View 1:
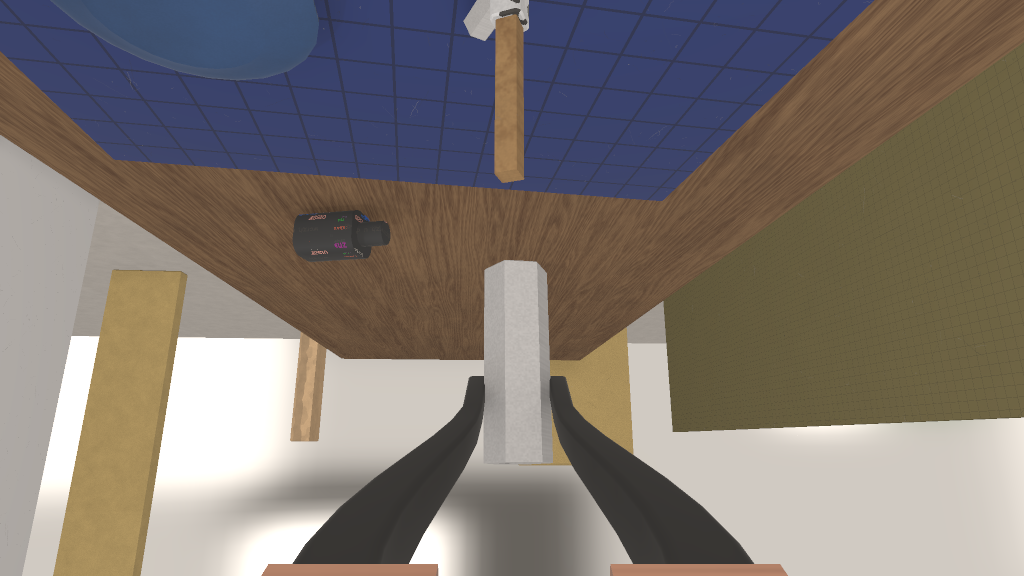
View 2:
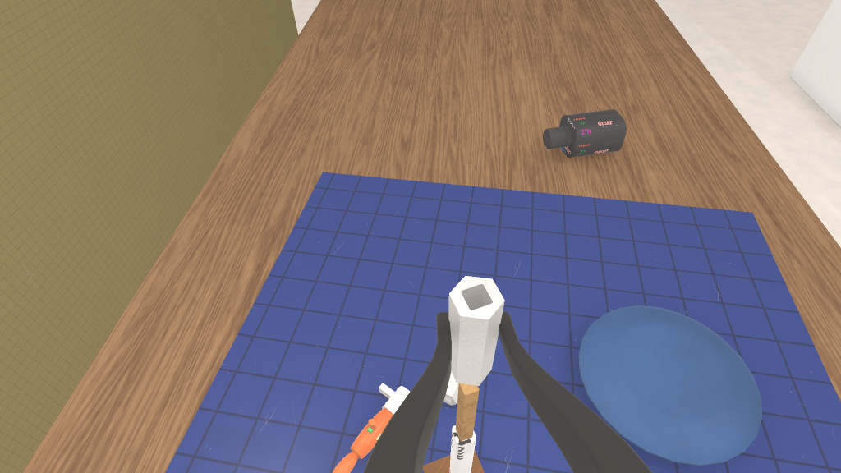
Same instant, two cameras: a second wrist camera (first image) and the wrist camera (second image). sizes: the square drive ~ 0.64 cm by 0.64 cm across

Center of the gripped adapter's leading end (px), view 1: [515, 270]
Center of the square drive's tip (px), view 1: [509, 176]
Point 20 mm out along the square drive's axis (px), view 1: [509, 248]
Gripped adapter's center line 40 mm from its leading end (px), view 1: [518, 444]
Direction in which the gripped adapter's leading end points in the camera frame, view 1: [-0.01, -0.94, 0.33]
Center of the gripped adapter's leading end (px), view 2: [469, 366]
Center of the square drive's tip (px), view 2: [468, 385]
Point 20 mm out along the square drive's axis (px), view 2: [471, 360]
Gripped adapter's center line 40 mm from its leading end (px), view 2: [475, 304]
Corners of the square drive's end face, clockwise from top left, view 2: [458, 381], [473, 376], [479, 390], [464, 395]
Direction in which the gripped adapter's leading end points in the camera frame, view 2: [0.04, 0.64, 0.76]
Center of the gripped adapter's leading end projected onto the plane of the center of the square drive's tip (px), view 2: [466, 402]
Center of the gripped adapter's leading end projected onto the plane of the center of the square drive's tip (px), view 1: [515, 163]
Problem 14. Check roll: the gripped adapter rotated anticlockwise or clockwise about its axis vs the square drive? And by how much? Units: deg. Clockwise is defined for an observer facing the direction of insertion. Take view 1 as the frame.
Anticlockwise, 1°
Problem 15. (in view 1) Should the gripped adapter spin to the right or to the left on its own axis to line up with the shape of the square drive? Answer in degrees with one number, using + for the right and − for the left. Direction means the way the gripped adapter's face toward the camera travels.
1
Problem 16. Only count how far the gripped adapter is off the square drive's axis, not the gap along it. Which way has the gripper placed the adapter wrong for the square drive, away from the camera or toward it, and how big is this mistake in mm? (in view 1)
Toward the camera, 7 mm.
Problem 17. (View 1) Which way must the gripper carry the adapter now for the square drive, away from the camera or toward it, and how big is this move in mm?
Away from the camera, 7 mm.
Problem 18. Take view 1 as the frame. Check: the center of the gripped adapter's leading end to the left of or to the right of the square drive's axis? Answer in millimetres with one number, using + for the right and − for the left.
2
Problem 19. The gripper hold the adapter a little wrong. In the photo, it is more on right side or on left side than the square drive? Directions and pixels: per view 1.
Right side
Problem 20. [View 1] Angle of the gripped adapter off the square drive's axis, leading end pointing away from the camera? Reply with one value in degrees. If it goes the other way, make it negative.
4
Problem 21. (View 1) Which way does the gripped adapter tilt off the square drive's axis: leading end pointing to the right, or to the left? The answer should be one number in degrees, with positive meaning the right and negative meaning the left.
-1
